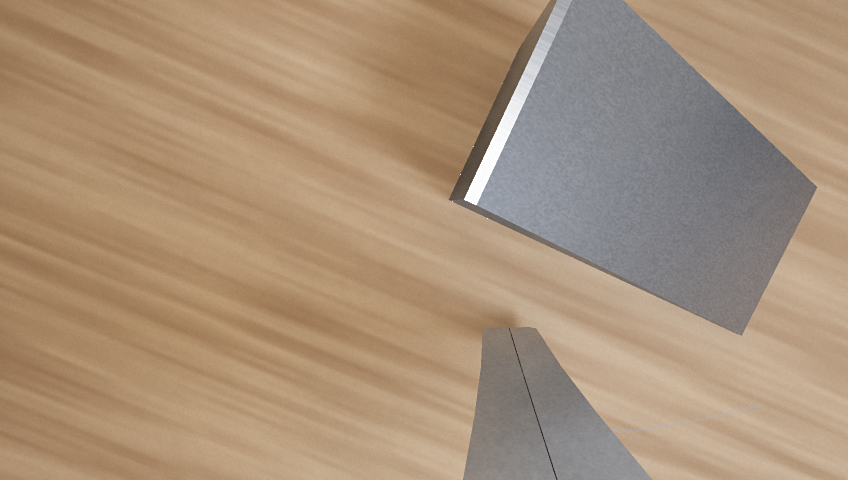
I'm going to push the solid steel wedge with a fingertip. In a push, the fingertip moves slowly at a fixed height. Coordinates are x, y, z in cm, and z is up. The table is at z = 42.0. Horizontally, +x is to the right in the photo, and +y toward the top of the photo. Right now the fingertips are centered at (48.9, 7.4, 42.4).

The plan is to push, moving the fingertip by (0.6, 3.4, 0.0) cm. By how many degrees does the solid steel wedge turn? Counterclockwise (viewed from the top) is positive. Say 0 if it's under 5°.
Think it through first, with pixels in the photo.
The push goes from (507, 337) to (535, 193).
In the photo, it goes mostly up.
The center of mass is at (609, 169). Projected to the push's height, it's at (592, 172).
The push's line passes left of the center of mass.
Pushing up, left of the center of mass, turns it clockwise.
Answer: -13
